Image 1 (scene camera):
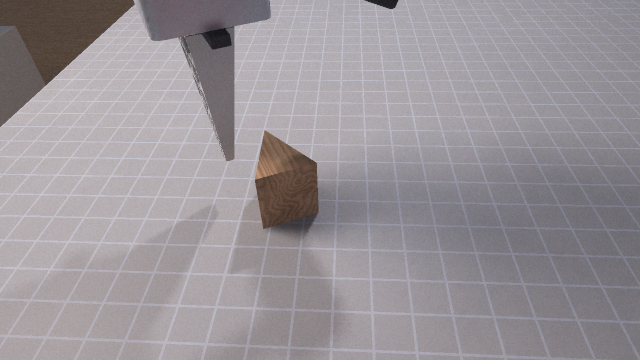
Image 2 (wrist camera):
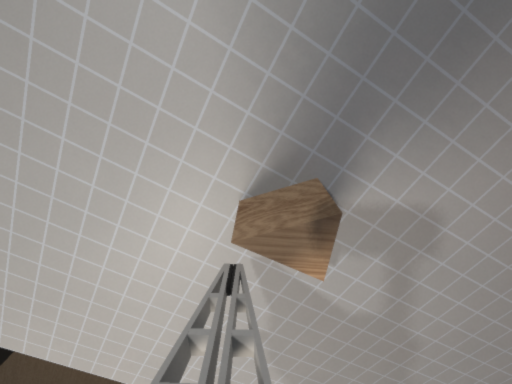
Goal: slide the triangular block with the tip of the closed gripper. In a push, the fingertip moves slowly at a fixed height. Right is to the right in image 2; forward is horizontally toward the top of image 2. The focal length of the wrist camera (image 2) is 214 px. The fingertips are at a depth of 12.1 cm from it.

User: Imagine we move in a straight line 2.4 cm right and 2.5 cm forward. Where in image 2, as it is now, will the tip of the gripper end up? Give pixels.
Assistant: (278, 231)

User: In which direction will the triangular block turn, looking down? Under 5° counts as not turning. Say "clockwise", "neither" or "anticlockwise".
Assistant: clockwise
